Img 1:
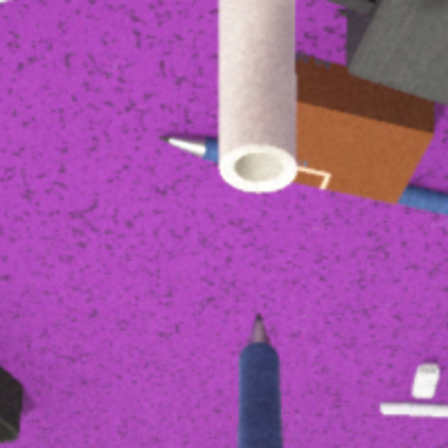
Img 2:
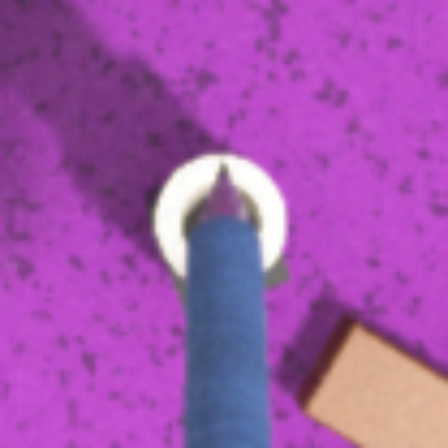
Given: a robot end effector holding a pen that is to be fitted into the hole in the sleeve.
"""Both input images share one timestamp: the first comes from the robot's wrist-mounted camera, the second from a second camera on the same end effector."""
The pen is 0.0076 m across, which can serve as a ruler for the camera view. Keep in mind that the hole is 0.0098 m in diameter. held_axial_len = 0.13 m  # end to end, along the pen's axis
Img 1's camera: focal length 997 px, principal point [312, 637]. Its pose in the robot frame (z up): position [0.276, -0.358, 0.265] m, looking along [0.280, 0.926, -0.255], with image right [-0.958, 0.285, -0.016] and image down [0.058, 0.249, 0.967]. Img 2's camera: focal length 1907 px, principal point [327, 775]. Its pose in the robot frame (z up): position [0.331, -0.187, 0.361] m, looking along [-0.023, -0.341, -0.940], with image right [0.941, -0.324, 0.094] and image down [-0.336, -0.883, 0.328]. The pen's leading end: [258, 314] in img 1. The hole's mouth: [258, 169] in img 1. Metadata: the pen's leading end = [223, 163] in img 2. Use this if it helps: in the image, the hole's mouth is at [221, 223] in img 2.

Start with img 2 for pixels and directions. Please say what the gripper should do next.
Tilt the pen's tail end 33.9 deg up in the image, pivoting on its leading end. Shift the pen 4.5 mm down in the image. Then slide it straight in.
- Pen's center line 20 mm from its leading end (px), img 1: [259, 370]
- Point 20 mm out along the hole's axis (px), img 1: [259, 263]
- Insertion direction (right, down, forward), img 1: [-0.01, -0.99, 0.15]
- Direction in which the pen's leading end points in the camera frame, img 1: [-0.04, -0.73, 0.68]
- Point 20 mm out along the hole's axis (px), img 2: [221, 213]
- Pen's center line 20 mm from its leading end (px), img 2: [225, 270]
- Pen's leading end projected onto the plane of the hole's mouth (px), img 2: [222, 183]
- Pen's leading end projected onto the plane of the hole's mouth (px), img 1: [257, 183]
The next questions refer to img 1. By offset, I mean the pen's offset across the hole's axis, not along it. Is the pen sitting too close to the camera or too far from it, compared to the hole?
Too far
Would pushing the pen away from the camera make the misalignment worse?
Yes
